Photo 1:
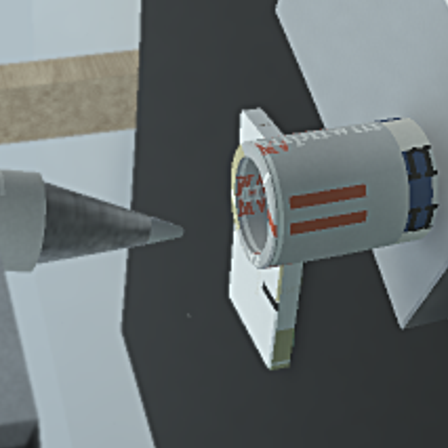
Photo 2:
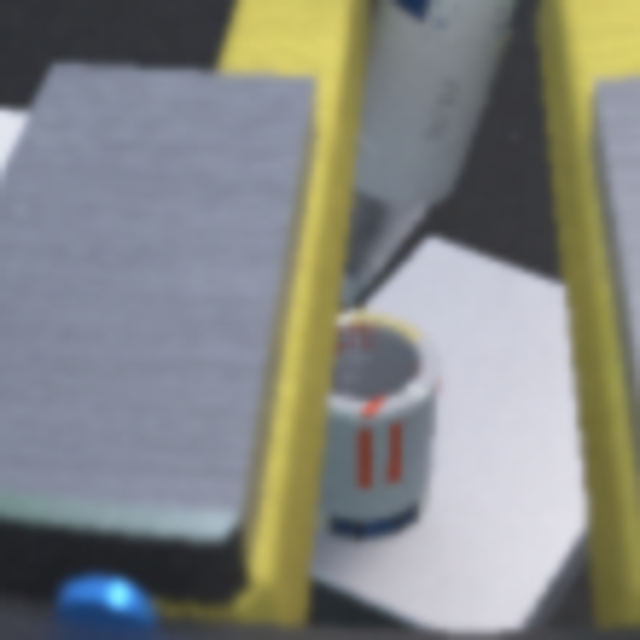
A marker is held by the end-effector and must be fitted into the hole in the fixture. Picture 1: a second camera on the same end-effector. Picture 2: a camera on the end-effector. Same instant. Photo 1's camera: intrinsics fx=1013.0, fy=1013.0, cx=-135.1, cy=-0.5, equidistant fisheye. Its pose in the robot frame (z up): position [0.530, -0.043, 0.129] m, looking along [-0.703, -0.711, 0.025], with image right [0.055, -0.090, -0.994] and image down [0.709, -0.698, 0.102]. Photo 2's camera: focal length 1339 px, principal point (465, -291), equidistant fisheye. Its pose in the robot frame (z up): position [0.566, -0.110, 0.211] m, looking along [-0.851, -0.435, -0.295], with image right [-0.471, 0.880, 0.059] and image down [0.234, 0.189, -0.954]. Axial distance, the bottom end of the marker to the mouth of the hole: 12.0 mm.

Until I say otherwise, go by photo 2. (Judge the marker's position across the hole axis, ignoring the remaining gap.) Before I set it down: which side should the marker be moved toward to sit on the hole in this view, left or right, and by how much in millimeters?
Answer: Right, 2.4 millimeters
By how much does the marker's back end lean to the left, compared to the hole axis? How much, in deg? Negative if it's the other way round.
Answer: -12.9
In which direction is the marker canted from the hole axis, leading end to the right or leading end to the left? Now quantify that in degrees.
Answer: 12.9° left
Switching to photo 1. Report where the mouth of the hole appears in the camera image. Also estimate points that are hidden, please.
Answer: (251, 205)
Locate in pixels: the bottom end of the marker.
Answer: (181, 231)
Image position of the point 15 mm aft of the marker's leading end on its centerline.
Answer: (92, 226)
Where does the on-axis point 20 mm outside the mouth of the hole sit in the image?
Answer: (131, 223)
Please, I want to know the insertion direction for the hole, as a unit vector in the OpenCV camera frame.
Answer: [0.99, -0.10, -0.03]
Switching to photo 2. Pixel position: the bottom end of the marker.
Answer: (347, 301)
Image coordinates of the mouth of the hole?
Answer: (363, 360)
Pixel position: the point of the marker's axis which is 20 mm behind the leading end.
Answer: (384, 191)
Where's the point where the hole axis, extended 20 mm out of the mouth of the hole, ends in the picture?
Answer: (366, 253)
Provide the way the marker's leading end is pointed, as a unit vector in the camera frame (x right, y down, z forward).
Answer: [-0.28, 0.91, 0.29]
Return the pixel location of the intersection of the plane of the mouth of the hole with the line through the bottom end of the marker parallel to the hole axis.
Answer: (346, 363)
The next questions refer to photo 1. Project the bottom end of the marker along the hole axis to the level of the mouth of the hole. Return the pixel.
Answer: (252, 221)
